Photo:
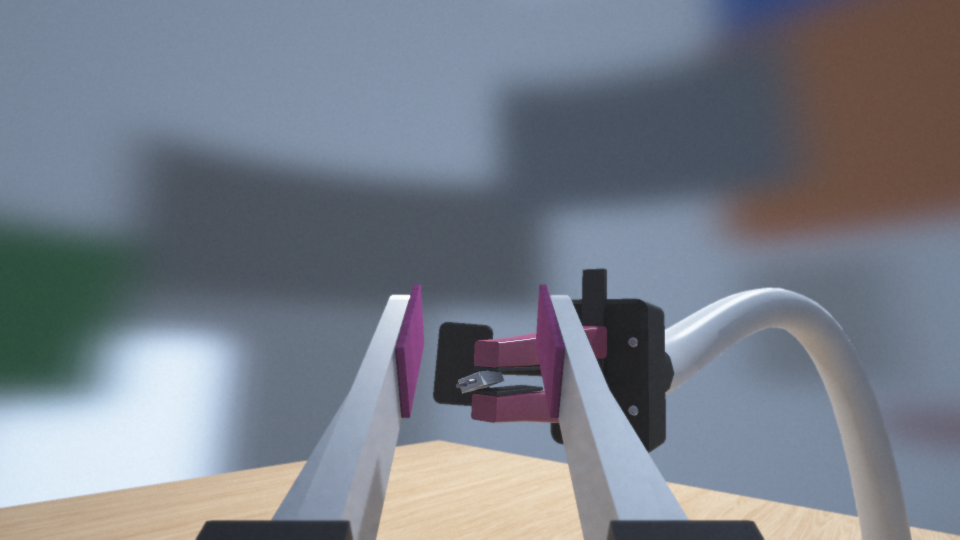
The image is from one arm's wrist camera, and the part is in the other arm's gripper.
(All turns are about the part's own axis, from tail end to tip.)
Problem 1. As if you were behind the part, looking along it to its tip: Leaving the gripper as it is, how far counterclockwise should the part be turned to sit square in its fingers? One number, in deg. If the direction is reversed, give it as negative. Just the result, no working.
23
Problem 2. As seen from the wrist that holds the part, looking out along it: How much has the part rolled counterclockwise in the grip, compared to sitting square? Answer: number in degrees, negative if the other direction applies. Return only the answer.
-23
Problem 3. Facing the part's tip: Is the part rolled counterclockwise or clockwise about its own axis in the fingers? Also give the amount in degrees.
Counterclockwise, 23°
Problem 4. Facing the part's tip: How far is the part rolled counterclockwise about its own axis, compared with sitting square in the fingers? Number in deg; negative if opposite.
23
